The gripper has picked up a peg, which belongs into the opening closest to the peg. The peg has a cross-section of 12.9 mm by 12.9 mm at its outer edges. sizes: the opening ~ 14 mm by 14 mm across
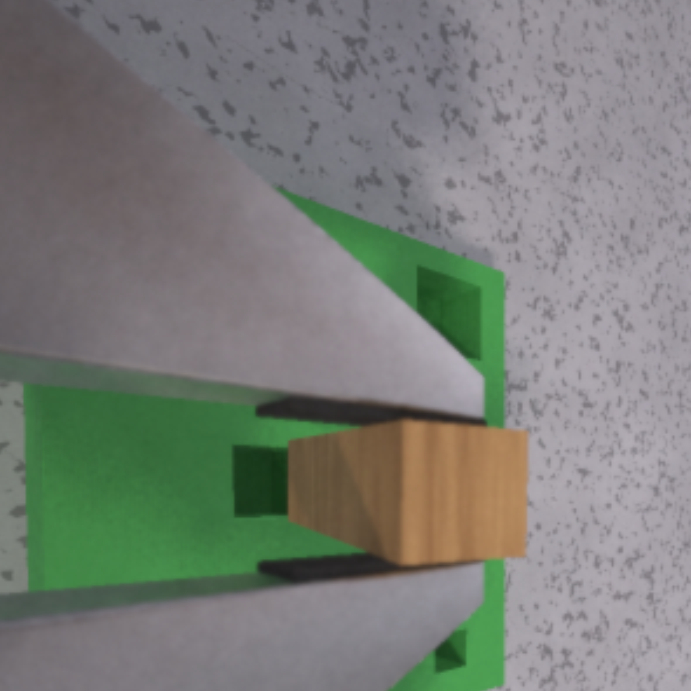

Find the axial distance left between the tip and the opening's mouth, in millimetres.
28.0 mm
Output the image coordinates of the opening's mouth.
[273, 481]
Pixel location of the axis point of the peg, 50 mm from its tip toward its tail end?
[457, 492]
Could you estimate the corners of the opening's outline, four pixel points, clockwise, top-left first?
[233, 444], [308, 448], [308, 515], [234, 517]
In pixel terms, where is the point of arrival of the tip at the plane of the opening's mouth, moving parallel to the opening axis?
[264, 482]
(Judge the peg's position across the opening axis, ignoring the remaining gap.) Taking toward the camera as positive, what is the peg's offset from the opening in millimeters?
1.5 mm
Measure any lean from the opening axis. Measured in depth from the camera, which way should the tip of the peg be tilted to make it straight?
Toward the camera
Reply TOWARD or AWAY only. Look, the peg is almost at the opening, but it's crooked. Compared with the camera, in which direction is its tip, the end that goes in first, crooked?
AWAY
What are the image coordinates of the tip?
[331, 481]
